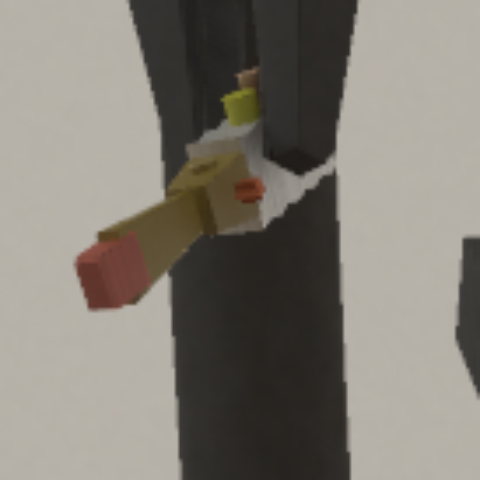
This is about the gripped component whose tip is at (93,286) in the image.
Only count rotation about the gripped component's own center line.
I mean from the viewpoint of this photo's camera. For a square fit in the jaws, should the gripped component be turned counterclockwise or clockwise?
Counterclockwise

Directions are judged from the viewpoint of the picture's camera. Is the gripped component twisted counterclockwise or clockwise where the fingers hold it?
Clockwise

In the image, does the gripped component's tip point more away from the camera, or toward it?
Toward

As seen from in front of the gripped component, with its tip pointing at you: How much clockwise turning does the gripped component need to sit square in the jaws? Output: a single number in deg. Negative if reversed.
-15.4
